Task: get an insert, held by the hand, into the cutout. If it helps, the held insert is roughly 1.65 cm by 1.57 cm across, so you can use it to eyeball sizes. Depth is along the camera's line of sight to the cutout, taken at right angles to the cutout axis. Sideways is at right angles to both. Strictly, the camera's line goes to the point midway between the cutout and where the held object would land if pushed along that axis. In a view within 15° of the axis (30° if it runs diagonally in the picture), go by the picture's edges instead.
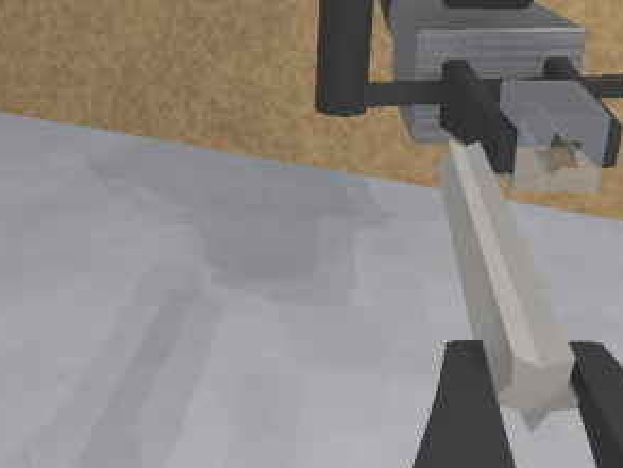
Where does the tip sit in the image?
(461, 160)

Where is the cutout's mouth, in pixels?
(560, 154)

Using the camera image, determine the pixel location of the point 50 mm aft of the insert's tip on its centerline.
(487, 238)

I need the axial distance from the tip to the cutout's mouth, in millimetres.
3 mm

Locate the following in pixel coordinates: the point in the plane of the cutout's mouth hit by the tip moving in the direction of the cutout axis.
(460, 155)

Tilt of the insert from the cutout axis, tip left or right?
left

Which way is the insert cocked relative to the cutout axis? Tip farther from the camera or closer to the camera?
farther

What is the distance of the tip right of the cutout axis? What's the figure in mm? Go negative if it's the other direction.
-31

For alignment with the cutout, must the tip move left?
no

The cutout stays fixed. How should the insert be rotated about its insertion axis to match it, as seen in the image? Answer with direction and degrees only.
clockwise 15 degrees

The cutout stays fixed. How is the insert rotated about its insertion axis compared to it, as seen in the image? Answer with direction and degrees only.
counterclockwise 15 degrees
